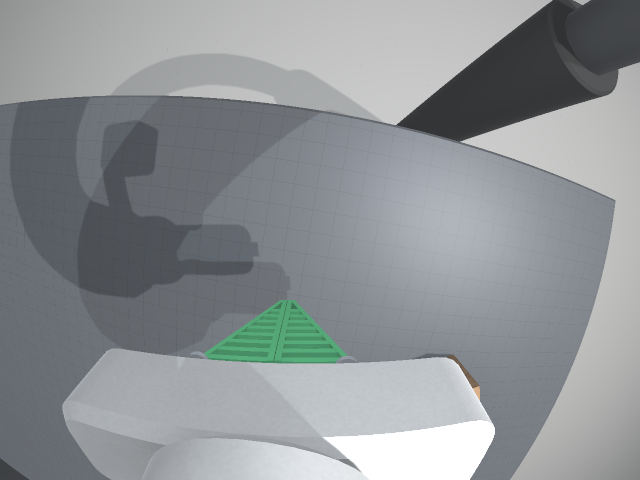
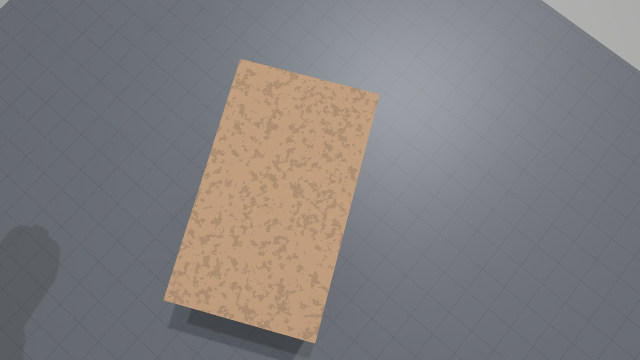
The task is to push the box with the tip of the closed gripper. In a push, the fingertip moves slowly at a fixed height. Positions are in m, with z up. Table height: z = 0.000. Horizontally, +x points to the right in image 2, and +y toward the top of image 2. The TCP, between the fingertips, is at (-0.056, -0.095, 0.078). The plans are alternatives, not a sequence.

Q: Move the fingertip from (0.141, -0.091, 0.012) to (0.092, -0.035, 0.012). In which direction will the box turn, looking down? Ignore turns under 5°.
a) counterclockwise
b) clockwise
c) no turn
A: a

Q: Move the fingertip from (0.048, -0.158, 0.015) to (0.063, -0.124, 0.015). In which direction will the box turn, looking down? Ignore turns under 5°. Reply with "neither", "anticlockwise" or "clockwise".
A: neither

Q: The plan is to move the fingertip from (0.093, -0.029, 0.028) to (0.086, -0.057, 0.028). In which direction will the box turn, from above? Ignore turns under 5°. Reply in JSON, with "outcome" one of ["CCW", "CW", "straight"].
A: {"outcome": "straight"}

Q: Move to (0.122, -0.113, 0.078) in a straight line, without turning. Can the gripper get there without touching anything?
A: Yes

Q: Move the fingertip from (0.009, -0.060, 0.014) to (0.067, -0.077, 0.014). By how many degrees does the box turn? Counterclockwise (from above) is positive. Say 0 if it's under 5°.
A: -18

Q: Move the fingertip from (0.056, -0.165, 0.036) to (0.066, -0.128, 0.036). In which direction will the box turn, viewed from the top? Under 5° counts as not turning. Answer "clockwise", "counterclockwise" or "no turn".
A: no turn

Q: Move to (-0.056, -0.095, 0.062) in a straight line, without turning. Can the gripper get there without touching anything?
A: Yes.

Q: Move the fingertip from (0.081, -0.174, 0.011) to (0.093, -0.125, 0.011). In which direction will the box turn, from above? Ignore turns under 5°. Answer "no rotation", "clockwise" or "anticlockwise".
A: anticlockwise

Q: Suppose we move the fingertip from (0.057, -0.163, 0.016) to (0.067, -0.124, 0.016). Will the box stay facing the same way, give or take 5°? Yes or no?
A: Yes

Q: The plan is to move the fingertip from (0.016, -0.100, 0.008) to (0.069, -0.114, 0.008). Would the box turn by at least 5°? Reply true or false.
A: true
